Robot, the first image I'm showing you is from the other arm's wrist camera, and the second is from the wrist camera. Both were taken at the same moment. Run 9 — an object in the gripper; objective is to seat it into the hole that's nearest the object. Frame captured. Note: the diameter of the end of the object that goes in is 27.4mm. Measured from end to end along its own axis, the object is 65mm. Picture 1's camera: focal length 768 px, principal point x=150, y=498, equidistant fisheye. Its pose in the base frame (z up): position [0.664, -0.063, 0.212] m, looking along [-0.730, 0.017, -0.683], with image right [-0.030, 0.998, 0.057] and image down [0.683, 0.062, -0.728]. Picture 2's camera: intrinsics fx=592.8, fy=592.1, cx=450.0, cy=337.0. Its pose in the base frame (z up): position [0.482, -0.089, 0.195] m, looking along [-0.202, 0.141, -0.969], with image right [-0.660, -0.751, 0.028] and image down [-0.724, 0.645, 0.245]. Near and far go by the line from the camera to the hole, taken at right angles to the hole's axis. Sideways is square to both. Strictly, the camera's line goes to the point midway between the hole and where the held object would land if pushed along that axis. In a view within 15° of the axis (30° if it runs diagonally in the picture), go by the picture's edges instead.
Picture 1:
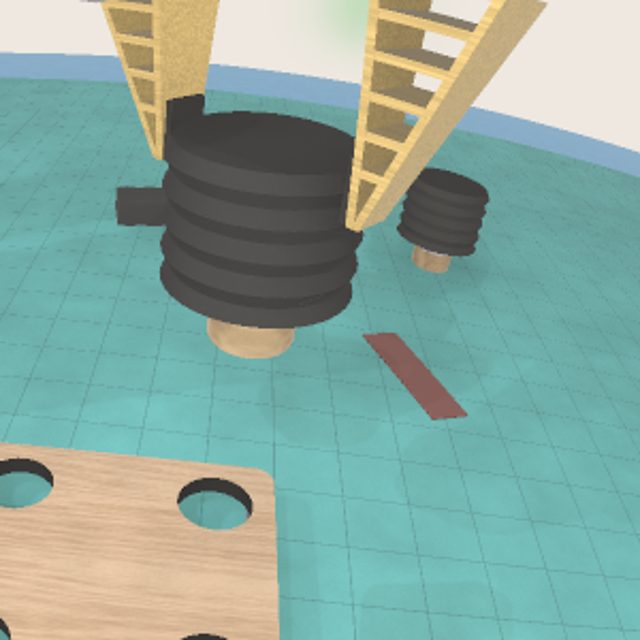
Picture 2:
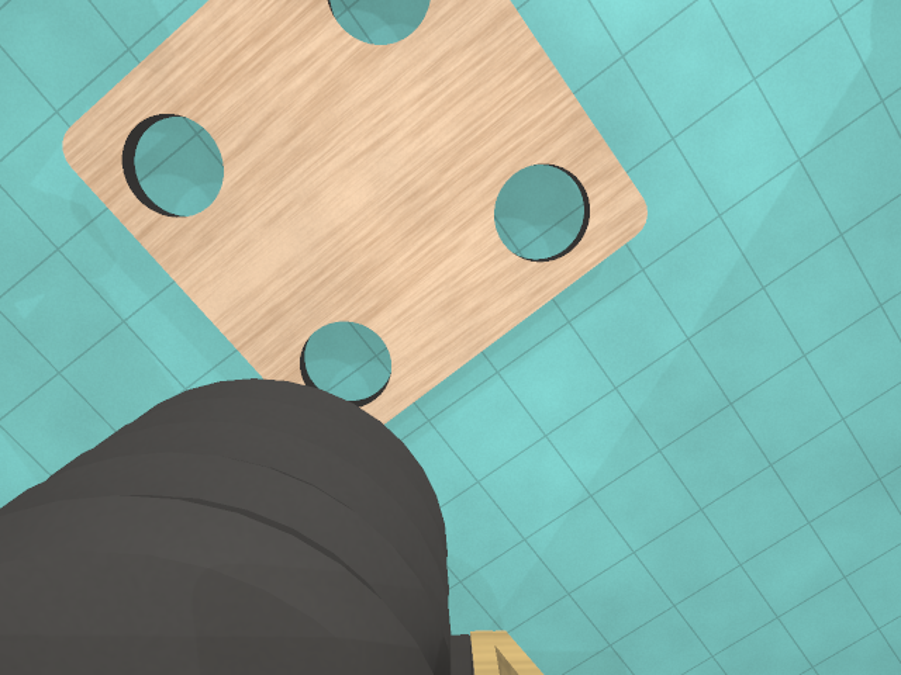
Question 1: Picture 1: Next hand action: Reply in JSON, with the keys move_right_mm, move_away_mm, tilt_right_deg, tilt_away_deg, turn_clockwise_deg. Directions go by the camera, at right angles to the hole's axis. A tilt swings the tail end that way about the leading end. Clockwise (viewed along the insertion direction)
{"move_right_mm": -2.9, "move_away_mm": -4.2, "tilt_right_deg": 2, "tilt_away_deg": 3, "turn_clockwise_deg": 0}
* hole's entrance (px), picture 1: x=215, y=502
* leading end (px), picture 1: x=250, y=335
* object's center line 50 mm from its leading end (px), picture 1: x=266, y=188
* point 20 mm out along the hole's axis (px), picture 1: x=221, y=461
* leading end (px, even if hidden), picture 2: x=295, y=495
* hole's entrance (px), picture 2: x=345, y=365
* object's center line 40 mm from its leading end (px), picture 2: x=223, y=637
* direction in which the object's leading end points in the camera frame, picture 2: [-0.03, -0.19, 0.98]
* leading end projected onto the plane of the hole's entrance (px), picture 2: x=346, y=381
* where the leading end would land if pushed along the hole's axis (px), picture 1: x=224, y=496
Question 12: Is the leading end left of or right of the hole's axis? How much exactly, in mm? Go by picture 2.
right, 2 mm
